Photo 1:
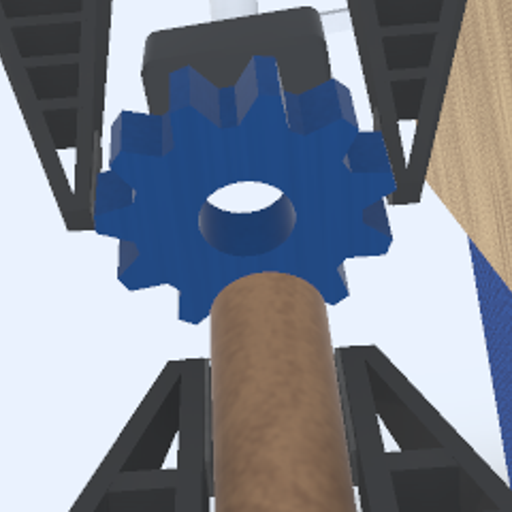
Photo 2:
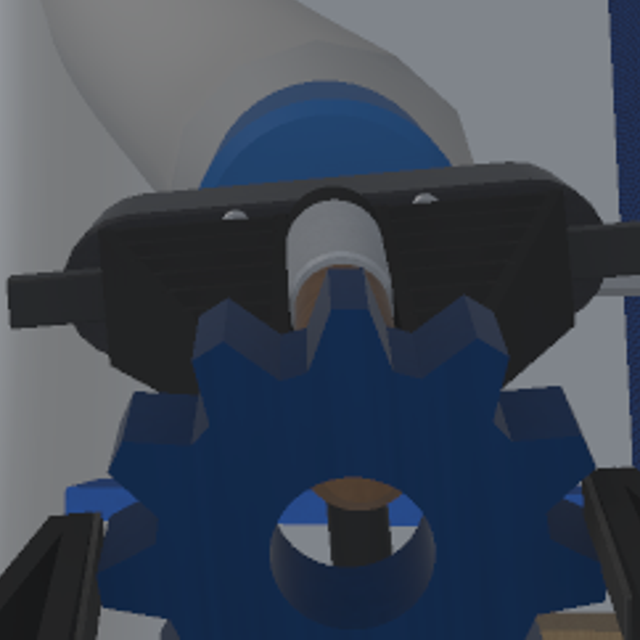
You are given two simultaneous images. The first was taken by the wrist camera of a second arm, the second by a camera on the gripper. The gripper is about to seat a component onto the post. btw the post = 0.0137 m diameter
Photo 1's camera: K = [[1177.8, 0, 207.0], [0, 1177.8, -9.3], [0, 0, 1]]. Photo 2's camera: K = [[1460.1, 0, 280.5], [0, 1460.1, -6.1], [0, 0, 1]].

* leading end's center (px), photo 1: (246, 219)
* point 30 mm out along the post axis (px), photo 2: (379, 612)
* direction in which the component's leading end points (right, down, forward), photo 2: [0.01, -0.17, 0.99]
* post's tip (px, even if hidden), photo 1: (267, 304)

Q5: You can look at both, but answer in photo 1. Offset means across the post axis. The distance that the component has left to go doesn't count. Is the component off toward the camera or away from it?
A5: away

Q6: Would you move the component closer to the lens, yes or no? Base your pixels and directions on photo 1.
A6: Yes
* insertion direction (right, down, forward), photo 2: [0.00, -0.14, 0.99]
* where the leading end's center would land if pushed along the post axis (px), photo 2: (336, 373)
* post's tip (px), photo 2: (360, 461)
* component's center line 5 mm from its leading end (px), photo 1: (244, 197)
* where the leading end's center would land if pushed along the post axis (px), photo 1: (257, 369)

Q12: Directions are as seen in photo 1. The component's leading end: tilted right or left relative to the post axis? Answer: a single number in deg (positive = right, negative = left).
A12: 0.7

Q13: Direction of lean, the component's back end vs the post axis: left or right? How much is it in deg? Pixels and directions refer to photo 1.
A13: left, 0.7°
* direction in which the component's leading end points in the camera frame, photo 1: [0.03, 0.50, -0.87]

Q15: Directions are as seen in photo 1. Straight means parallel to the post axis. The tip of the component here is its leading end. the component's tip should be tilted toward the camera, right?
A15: yes

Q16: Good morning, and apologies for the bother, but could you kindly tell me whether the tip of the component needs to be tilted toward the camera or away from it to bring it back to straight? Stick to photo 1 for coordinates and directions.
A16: Toward
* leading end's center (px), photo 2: (348, 496)

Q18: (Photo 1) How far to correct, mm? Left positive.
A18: -2 mm

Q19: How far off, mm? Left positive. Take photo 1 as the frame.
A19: 2 mm
